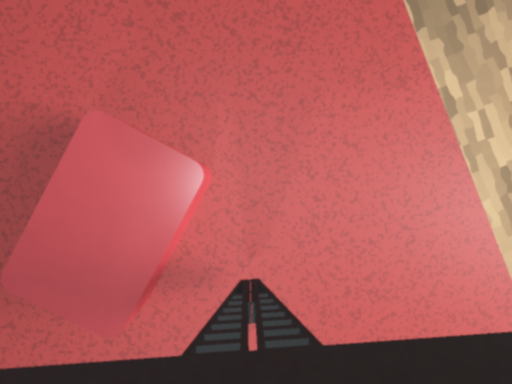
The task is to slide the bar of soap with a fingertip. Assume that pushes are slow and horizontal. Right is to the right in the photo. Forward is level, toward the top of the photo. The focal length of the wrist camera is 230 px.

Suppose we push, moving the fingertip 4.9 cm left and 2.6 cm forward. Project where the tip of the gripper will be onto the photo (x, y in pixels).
(147, 236)

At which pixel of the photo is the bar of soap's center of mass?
(119, 221)

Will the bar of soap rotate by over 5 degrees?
No.

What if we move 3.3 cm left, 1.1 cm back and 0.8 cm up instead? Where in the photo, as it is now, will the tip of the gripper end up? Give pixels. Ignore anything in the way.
(177, 321)
